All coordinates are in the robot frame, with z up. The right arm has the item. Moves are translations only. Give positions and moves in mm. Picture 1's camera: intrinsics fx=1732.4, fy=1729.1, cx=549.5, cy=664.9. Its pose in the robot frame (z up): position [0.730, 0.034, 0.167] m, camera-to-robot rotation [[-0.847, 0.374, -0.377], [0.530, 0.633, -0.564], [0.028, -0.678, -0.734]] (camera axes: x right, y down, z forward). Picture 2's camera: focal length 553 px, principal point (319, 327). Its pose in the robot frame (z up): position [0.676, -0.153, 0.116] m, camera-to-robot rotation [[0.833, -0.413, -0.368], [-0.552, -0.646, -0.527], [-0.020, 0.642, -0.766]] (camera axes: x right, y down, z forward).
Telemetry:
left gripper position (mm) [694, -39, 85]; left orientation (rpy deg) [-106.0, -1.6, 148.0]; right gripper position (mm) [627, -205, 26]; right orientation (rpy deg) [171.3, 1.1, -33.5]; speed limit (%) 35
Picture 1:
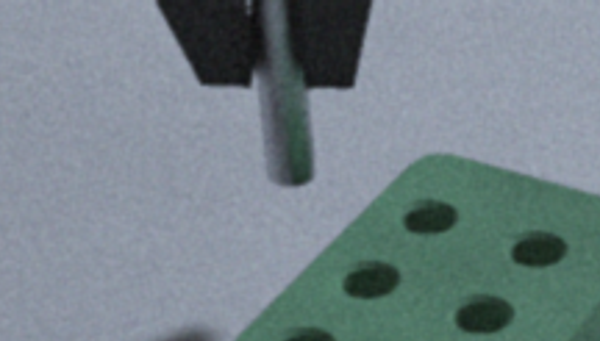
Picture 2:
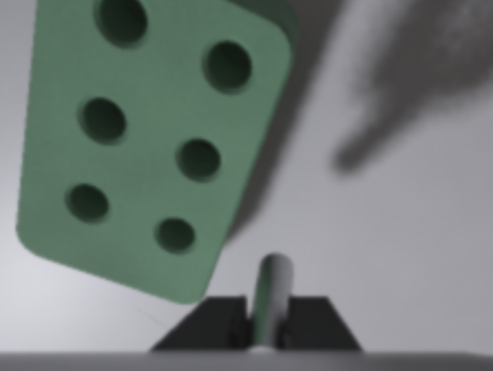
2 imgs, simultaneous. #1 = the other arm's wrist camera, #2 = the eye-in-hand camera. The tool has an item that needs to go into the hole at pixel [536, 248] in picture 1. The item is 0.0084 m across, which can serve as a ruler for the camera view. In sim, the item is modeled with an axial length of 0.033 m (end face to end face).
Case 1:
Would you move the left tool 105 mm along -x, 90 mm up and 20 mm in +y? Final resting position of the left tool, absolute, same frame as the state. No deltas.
[589, -19, 175]
